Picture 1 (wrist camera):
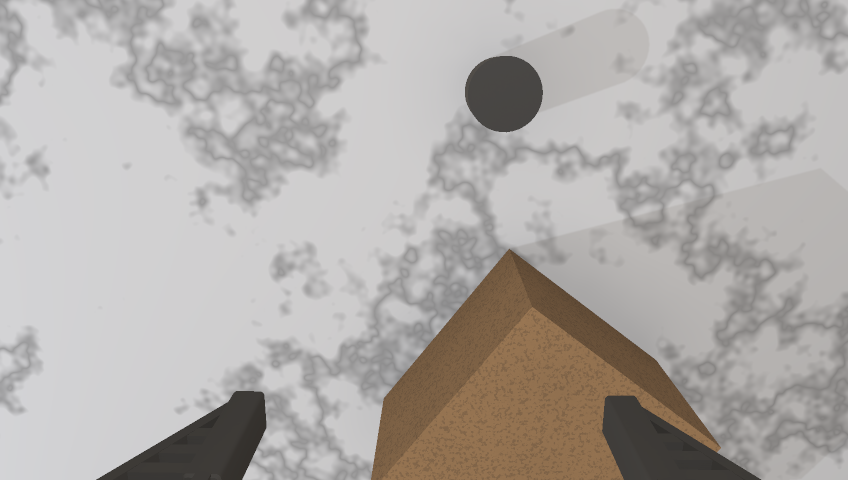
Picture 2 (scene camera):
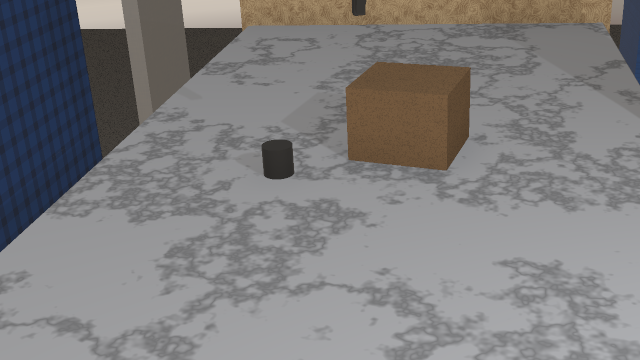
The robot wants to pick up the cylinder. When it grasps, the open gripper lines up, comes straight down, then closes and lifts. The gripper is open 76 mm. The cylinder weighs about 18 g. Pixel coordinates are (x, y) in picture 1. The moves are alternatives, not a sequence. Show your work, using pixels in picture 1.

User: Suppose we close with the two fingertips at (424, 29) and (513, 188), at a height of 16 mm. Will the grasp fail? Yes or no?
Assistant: Way in: clear.
The fingers overlap it by 14 mm from their tips.
They meet a corner or a slope.
That's too steep for friction to hold.
Answer: Yes

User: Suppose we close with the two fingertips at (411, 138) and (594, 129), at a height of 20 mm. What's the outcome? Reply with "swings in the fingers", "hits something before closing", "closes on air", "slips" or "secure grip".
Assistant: Way in: clear.
The fingers overlap it by 10 mm from their tips.
They meet a corner or a slope.
That's too steep for friction to hold.
Answer: slips

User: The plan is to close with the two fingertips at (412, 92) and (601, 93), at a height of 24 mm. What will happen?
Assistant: Way in: clear.
The fingers overlap it by 6 mm from their tips.
Width at the pads: 28 mm
Once gripped, the pads press on it head-on.
Weight: about 18 g
Center of mass: (501, 92), 0 mm horizontally from the middle of where it's gripped
The pads can hold that.
Answer: It's held firmly, and lifts cleanly.

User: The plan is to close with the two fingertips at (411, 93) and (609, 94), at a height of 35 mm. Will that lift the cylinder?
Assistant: Way in: clear.
Between the pads: nothing. They close 6 mm short of it.
Answer: No.

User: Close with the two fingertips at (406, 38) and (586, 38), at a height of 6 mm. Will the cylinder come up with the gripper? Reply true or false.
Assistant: Way in: clear.
Between the pads: nothing. They close 4 mm to the side of it.
Answer: false

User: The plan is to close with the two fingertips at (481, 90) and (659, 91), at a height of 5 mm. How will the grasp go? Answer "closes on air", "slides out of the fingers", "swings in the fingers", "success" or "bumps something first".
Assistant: Way in: a finger hits the cylinder at (485, 82).
Answer: bumps something first
